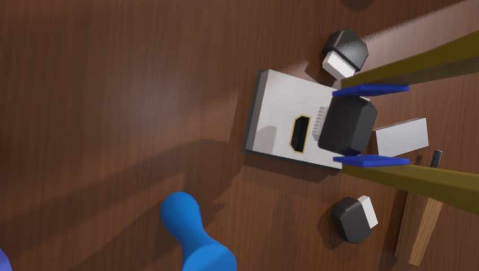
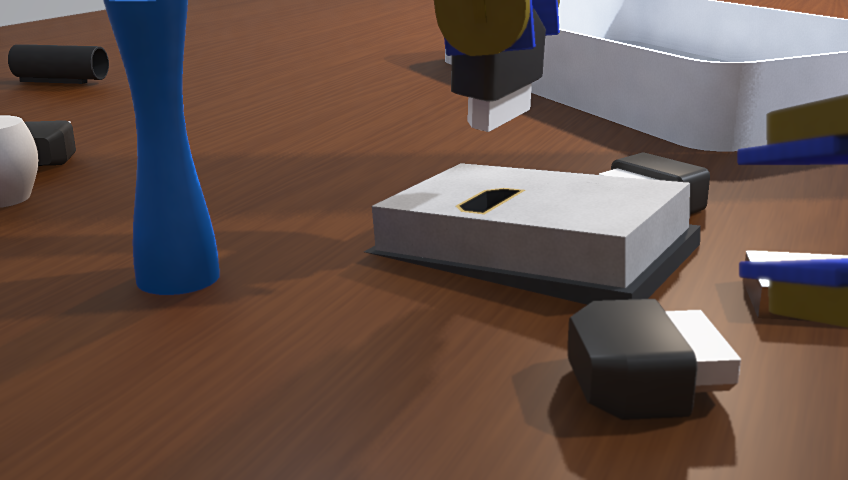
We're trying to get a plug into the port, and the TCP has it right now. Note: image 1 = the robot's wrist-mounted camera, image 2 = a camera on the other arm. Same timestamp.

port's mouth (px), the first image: (299, 133)
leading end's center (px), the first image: (321, 121)
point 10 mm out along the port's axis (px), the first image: (307, 134)
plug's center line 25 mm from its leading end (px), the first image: (356, 127)
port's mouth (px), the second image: (487, 199)
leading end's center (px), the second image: (496, 117)
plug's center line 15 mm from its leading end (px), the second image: (498, 67)
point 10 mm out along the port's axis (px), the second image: (486, 166)
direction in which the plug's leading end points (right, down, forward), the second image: [-0.01, 0.88, 0.47]
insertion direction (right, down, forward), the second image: [0.07, 0.95, 0.32]
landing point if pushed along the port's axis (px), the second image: (499, 193)
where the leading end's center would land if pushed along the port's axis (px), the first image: (301, 122)
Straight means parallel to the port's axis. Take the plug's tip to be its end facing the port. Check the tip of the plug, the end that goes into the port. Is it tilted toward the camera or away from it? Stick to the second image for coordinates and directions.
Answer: Away from it
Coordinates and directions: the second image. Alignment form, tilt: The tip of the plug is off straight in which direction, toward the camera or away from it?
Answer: The tip is off straight by 9° away from the camera.
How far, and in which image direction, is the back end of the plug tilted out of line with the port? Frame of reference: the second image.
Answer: 5° to the right
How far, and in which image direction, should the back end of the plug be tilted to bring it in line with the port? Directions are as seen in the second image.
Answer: 5° to the left
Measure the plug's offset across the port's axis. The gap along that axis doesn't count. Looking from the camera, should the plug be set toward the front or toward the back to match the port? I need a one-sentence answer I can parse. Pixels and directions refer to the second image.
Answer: It should be set toward the front.
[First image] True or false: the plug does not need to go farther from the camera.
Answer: True
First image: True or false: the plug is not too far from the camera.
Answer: False
